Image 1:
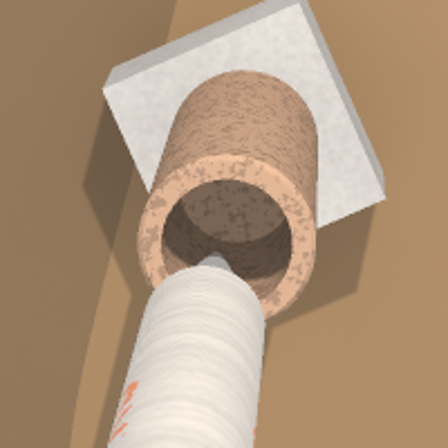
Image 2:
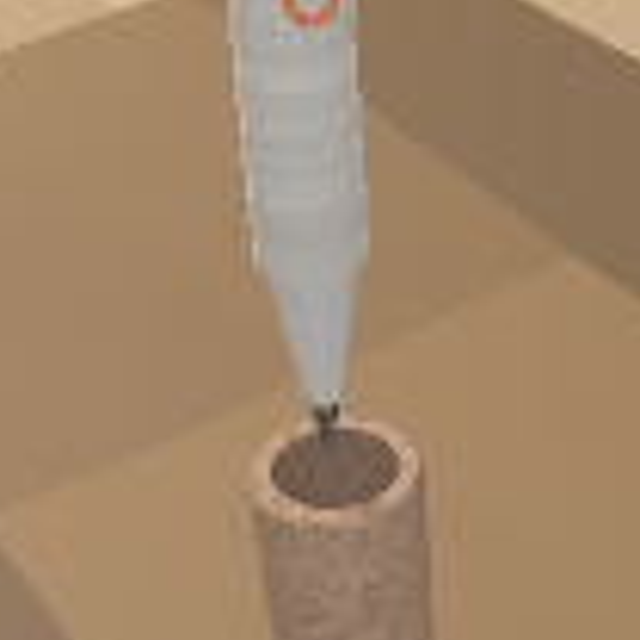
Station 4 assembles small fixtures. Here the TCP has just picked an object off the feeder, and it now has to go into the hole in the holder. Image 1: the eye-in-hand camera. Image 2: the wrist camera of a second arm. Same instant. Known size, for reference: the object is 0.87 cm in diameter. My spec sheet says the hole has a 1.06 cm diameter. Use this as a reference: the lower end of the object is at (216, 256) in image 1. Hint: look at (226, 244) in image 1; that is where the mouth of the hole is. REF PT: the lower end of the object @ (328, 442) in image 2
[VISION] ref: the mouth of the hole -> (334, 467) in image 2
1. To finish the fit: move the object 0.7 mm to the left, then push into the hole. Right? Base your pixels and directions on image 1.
Not yet. That move goes the wrong way. Shift the object 0.7 mm to the right. Then slide it straight in.
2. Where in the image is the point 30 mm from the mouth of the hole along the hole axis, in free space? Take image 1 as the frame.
(207, 356)
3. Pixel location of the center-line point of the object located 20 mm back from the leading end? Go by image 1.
(202, 333)
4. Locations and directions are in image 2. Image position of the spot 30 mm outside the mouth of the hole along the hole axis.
(304, 145)
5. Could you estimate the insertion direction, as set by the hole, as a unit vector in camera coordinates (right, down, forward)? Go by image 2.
[0.04, 0.82, 0.57]
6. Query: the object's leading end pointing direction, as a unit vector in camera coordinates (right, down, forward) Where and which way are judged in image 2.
[0.03, 0.81, 0.58]
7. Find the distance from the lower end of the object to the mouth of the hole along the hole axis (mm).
3.1
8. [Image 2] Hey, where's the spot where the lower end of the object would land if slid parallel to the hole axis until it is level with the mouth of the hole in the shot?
(331, 472)
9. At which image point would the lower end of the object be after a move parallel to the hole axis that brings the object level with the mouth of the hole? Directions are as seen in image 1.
(218, 247)
